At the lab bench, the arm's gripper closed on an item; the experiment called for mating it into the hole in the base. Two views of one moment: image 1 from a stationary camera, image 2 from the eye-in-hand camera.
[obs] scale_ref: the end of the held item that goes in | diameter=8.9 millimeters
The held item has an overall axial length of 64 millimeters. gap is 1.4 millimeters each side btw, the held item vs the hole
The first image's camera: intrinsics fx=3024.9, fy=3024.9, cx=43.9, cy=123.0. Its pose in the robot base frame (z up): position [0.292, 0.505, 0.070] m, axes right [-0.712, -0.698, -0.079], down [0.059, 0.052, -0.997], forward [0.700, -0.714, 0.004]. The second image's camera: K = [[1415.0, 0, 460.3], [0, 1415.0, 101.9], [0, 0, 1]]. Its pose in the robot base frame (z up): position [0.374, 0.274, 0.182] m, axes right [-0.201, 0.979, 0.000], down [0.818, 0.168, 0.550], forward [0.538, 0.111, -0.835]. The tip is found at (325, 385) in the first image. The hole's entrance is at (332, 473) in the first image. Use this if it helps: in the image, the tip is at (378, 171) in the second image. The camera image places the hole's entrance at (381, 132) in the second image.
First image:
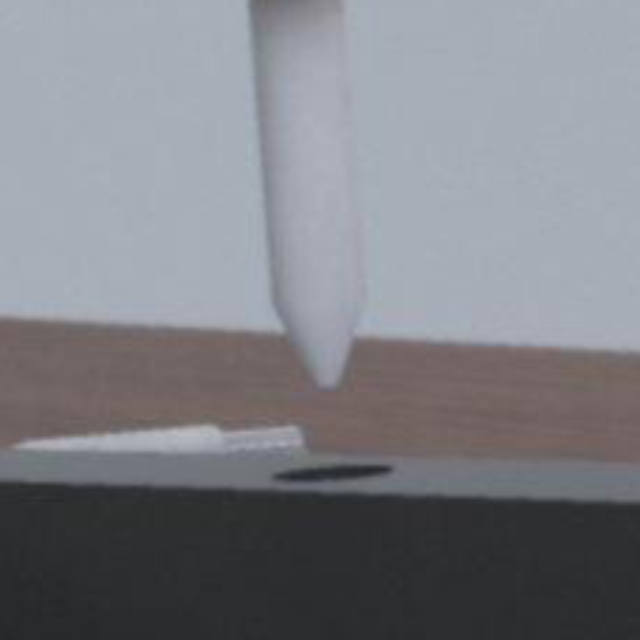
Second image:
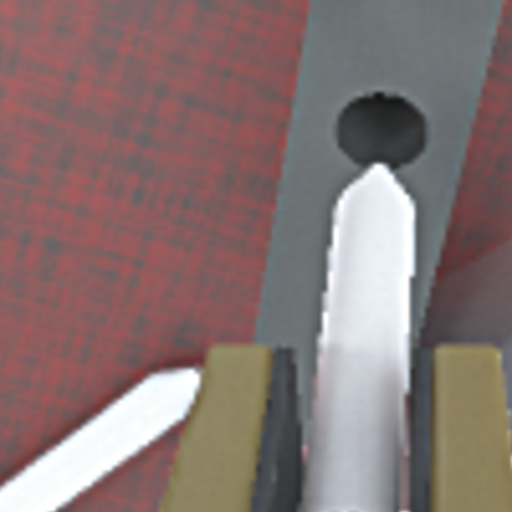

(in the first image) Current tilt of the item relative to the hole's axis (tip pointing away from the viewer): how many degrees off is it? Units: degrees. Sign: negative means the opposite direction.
0
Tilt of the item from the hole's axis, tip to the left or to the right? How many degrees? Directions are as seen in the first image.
0°
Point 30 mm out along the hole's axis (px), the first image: (307, 155)
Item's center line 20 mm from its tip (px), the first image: (309, 173)
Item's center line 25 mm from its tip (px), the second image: (366, 312)
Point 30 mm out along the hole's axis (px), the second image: (368, 292)
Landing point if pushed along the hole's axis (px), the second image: (381, 132)
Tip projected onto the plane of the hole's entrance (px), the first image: (332, 473)
